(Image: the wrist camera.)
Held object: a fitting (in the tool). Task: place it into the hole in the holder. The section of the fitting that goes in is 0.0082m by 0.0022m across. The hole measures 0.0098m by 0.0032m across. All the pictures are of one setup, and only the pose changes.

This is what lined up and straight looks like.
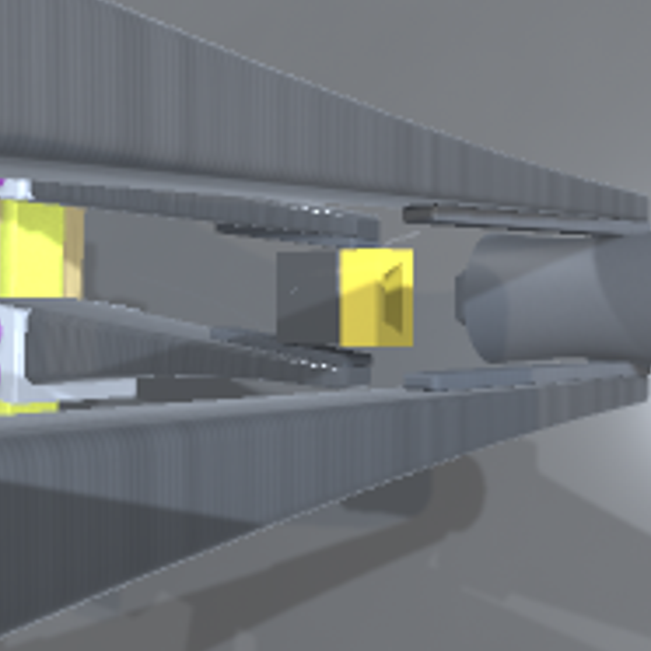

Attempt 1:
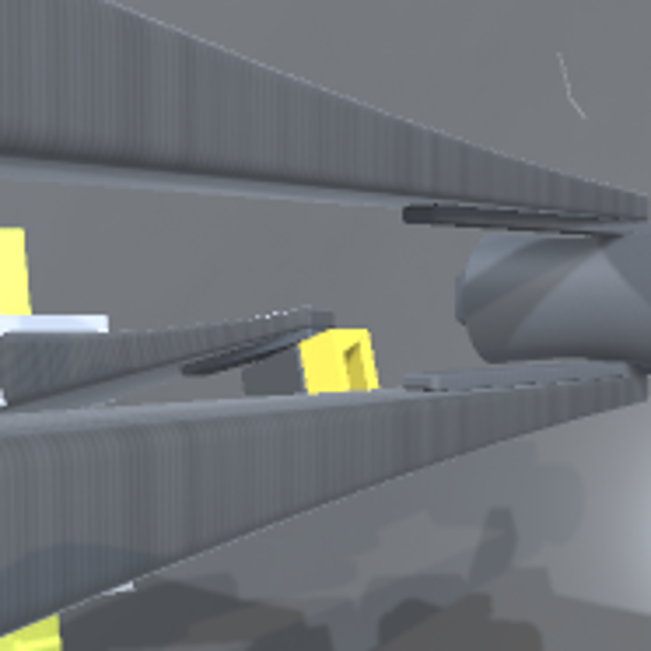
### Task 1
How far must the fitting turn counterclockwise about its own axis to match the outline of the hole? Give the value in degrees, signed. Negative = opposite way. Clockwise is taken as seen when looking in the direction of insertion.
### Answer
-1
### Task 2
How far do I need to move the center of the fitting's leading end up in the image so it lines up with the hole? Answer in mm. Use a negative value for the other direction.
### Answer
-4.2
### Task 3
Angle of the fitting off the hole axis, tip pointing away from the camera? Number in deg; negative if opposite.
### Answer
5
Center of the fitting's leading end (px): x=460, y=298
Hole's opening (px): x=358, y=374
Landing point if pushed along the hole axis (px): x=358, y=343

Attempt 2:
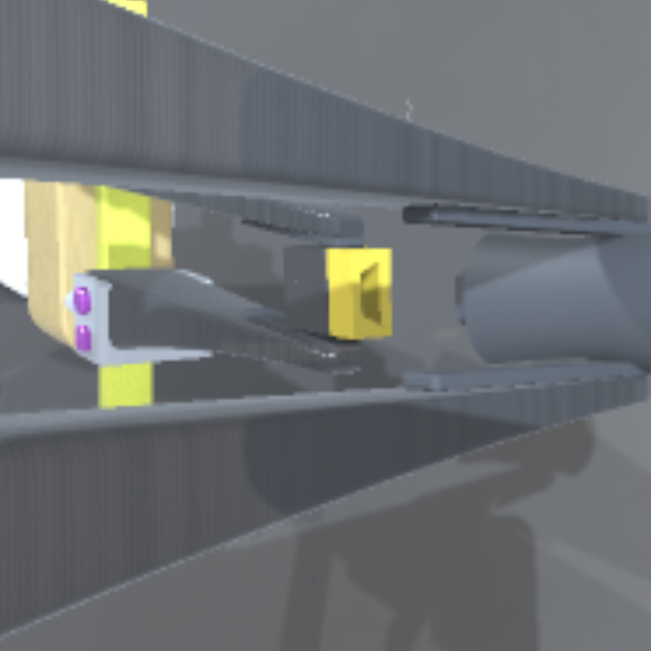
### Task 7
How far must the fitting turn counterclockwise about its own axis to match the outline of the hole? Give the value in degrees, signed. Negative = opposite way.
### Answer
4
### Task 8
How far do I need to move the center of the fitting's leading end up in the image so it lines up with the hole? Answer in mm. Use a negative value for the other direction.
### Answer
-0.7
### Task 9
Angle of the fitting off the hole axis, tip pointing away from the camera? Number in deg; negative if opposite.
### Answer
-9
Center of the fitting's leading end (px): x=460, y=298
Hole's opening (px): x=371, y=293
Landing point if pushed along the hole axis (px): x=352, y=287

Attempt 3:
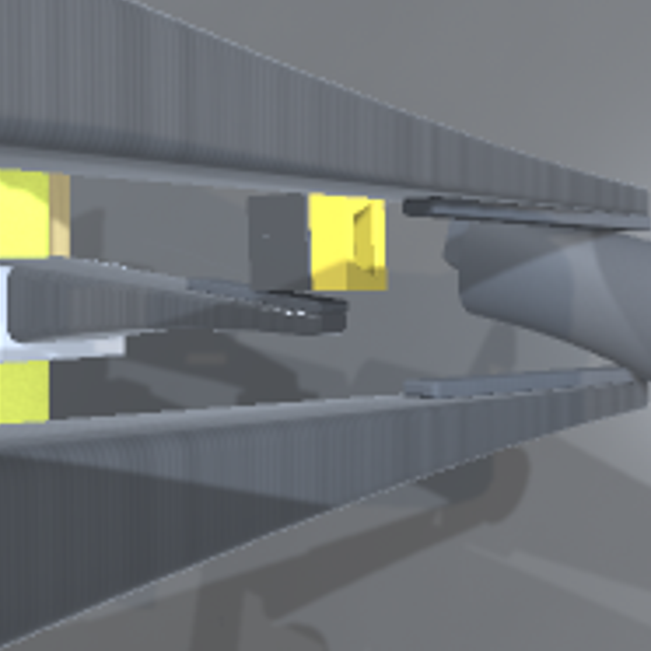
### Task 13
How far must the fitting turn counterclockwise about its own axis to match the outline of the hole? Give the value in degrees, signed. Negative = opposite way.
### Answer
2
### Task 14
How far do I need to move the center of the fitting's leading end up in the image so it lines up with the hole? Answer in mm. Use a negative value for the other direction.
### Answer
0.2
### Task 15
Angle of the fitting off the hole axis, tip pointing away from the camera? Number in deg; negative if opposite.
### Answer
-7
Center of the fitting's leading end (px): x=451, y=237
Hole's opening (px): x=365, y=239
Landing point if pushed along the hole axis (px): x=388, y=240
